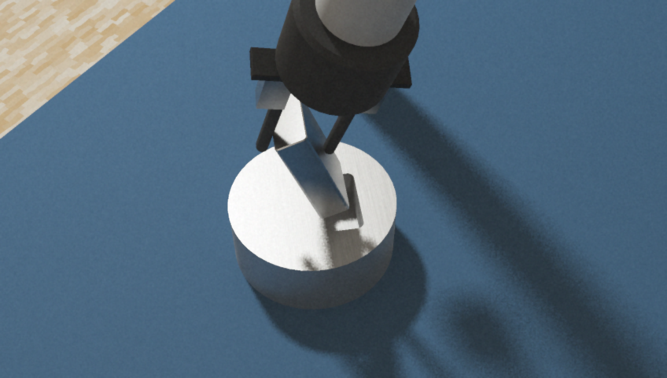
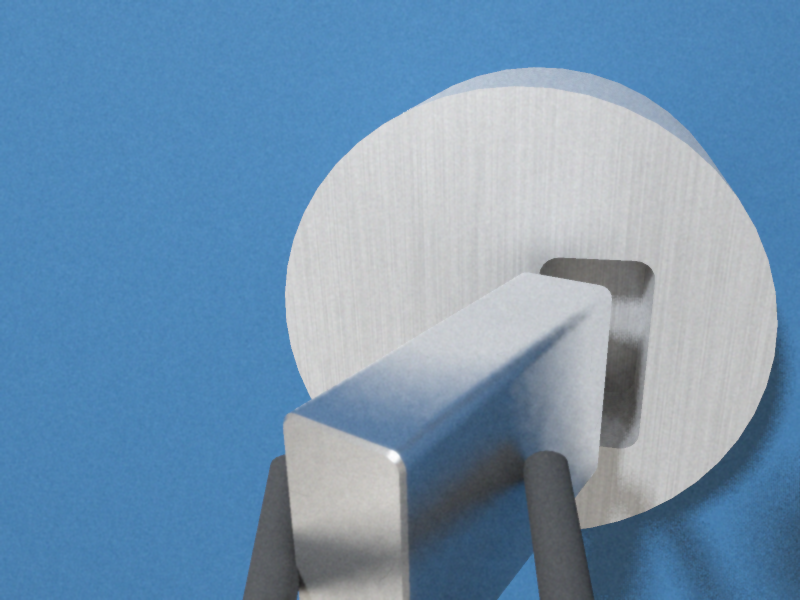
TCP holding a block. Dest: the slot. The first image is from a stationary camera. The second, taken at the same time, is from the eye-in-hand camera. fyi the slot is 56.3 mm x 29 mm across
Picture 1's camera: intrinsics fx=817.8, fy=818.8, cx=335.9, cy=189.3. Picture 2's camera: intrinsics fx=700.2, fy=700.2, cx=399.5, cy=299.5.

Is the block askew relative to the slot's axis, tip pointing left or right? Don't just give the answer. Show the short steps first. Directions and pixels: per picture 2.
Tip at [558, 373]
50 mm back along its center line: [457, 467]
If it were straight, that would be at [544, 496]
The difference has a component of 90.4 px left
At about 5.13 px/mm, that's 90.4 / 5.13 = 17.6 mm
Its tail end leans asin(17.6 / 50) = 21° that way, so its tip points right
Answer: Right

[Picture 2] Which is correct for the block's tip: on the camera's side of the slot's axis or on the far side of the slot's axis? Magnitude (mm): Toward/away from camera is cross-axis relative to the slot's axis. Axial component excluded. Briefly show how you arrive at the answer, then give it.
Picture 2: tip at [558, 373], slot at [590, 357]
Picture 1: tip at [330, 189], slot at [340, 201]
Let g be the gap along the axis, d the offset away from picture 2's camera, and s the offset to the right in picture 2
s ≈ -7.8 mm
In picture 2 it looks 4.7 mm out along the axis: 0.45 g + 0.89 d + 0.04 s = 4.7
In picture 1 it looks 9.1 mm out along the axis: 0.63 g - 0.77 d + 0.11 s = 9.1
Solving: g = 14.0 mm, d = -1.5 mm
Answer: 1.5 mm to the camera's side

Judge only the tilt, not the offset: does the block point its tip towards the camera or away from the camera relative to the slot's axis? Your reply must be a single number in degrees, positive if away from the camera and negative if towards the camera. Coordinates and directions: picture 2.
+2

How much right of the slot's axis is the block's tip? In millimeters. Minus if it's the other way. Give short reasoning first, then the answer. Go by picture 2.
Tip at [558, 373], slot at [590, 357]
Gap along the axis ≈ 14.0 mm
Pushed straight in, it lands at [561, 349]
Its miss has a component of 29.4 px left
Scale that way ≈ 3.79 px/mm
Offset = 29.4 / 3.79 = 7.8 mm
Answer: -7.8
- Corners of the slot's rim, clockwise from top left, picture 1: [317, 176], [352, 172], [364, 227], [327, 231]
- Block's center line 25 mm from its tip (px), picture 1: [318, 170]
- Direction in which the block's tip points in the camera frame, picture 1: [0.36, 0.58, 0.73]
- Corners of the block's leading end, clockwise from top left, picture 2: [521, 273], [610, 289], [594, 471], [514, 445]
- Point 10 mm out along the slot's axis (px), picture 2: [589, 374]
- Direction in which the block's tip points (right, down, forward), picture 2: [0.58, -0.30, 0.76]
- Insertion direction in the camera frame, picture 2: [0.26, -0.38, 0.89]
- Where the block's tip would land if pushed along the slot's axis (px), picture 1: [330, 201]
